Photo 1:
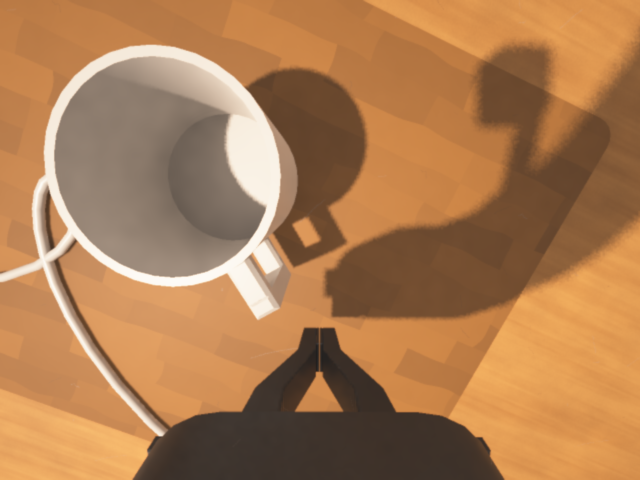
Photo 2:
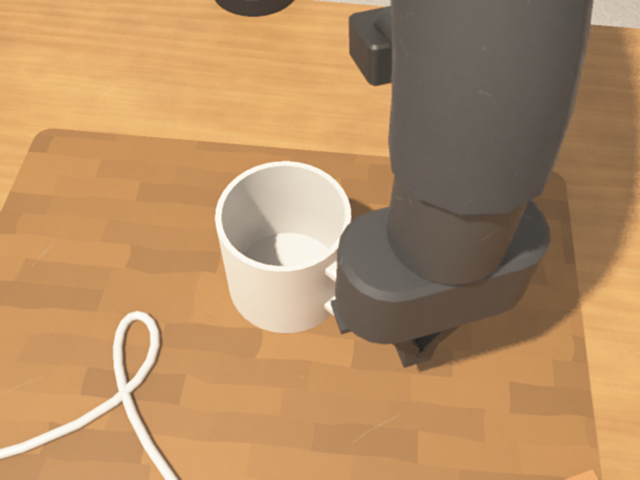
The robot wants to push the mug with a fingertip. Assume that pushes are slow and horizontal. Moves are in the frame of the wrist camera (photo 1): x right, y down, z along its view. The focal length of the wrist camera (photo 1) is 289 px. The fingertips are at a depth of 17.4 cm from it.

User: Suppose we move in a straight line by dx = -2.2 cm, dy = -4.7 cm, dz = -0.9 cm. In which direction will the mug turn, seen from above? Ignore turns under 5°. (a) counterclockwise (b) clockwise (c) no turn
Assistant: c
